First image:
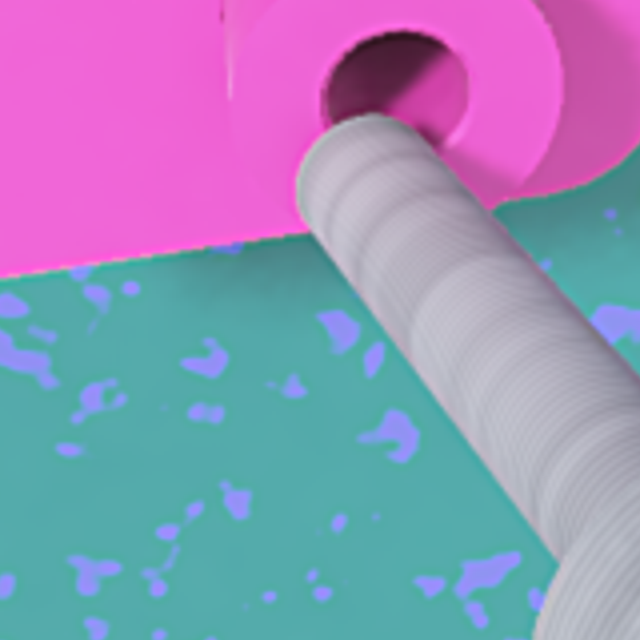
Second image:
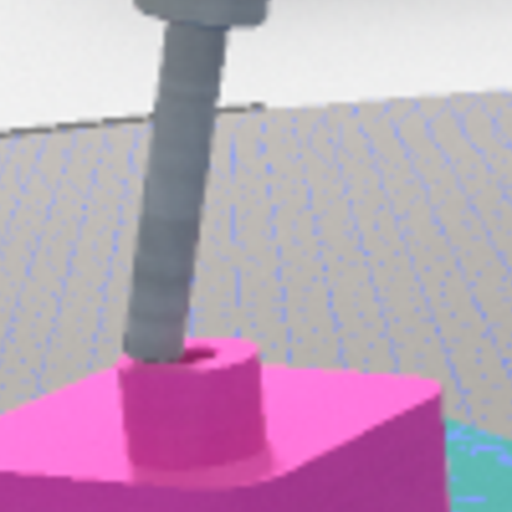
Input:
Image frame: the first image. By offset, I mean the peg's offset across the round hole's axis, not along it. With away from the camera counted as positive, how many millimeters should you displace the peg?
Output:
-4.0 mm
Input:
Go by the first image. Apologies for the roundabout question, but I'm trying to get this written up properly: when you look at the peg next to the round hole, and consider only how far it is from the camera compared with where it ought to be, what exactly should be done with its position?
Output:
Move it closer to the camera
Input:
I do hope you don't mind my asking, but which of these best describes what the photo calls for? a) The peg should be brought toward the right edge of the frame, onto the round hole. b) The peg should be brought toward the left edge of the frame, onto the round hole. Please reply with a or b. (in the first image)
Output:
a
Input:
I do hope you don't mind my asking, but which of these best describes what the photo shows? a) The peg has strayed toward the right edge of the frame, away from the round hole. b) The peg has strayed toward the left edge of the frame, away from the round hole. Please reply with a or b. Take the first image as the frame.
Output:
b
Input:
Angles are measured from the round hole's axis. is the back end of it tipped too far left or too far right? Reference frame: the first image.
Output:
right
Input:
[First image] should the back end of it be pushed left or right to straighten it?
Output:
left
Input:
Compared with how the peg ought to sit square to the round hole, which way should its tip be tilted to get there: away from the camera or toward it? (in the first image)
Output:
Toward it
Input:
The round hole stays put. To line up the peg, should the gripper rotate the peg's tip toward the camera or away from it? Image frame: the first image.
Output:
Rotate the tip 2° toward the camera.
